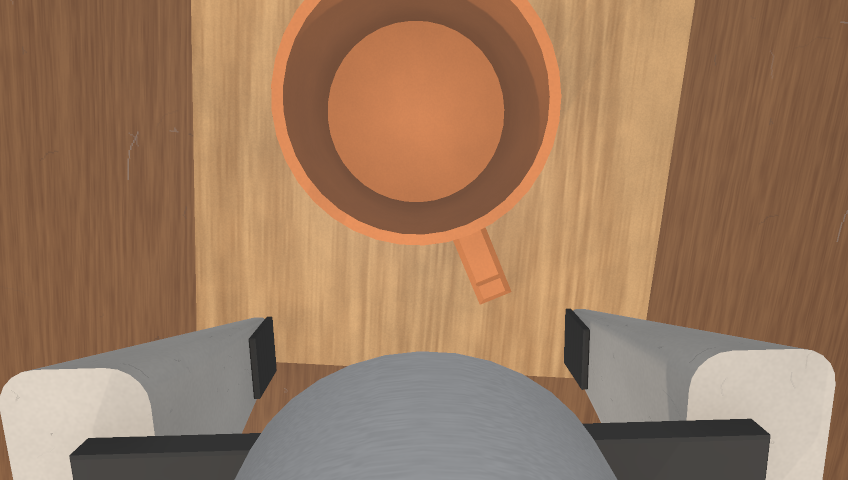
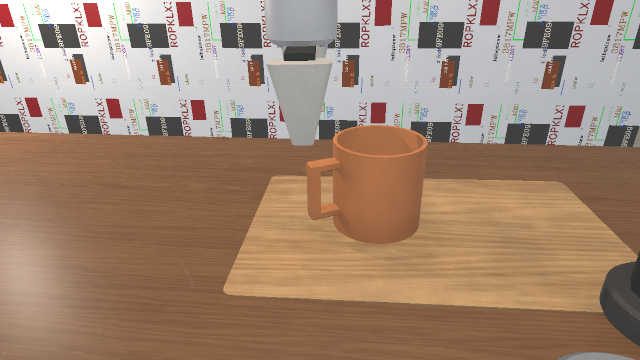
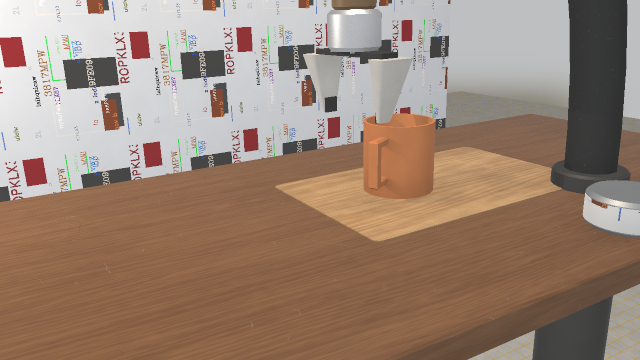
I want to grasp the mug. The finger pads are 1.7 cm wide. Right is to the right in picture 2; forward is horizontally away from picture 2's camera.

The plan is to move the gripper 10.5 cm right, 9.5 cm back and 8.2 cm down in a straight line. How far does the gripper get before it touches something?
About 3.9 cm
